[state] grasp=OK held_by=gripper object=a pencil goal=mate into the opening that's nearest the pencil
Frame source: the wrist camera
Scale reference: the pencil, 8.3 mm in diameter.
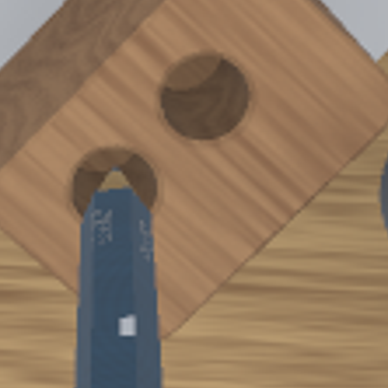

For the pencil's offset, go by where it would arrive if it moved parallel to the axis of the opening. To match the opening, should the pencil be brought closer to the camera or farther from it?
Farther
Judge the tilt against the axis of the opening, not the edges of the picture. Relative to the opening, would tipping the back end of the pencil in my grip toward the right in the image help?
Yes
